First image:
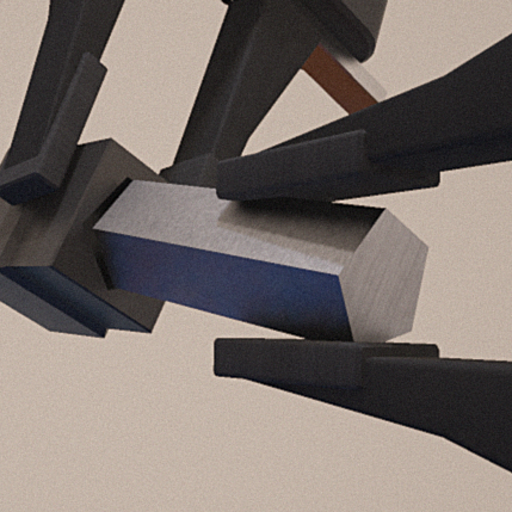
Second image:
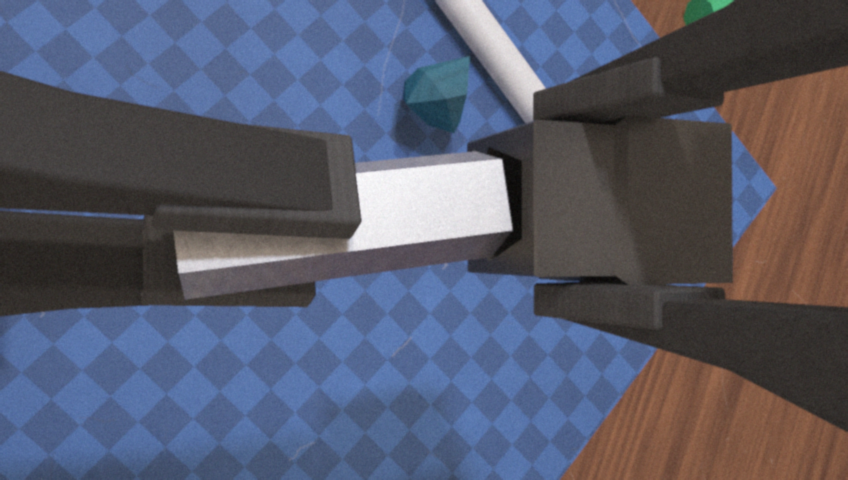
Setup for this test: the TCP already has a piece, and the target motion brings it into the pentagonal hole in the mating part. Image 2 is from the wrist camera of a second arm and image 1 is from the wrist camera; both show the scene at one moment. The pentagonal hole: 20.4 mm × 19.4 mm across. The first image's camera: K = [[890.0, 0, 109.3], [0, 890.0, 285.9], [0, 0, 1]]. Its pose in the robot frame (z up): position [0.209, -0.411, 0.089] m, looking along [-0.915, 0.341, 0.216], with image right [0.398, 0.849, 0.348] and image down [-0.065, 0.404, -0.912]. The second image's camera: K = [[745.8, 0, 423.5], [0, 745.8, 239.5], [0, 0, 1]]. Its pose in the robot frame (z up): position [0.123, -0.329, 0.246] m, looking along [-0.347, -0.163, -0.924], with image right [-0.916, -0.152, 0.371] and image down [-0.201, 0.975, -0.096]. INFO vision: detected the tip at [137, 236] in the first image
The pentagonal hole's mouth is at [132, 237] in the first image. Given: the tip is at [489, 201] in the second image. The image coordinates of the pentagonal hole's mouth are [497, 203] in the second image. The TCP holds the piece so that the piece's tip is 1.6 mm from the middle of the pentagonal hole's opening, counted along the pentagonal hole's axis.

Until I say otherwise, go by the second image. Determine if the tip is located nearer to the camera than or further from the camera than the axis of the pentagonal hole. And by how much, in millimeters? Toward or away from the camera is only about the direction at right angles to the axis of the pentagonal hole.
Nearer, 0.1 mm
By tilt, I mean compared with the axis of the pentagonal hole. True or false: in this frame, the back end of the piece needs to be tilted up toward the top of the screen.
True
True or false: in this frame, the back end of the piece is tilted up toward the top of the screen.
False
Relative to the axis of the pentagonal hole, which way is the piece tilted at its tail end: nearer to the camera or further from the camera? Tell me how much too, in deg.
Further, 5°
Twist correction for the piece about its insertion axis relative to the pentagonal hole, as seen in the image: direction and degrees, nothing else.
clockwise 5°
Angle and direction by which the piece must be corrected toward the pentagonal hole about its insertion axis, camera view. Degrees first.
5° clockwise
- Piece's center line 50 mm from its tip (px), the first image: [376, 281]
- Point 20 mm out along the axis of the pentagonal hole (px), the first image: [206, 234]
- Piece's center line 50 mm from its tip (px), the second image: [185, 236]
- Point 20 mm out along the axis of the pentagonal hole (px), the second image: [387, 200]
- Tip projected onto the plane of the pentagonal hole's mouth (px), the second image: [497, 201]
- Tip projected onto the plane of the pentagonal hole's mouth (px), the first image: [132, 236]
